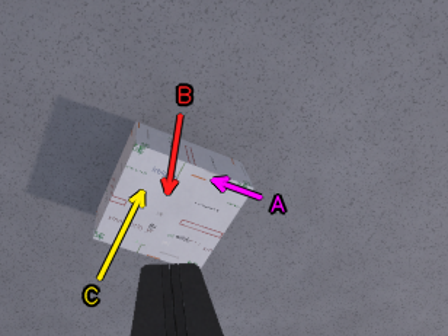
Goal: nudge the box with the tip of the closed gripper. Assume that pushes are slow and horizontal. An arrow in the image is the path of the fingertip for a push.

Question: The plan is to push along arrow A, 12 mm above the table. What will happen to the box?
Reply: It slides, and turns counterclockwise by about 15° (seen from above).
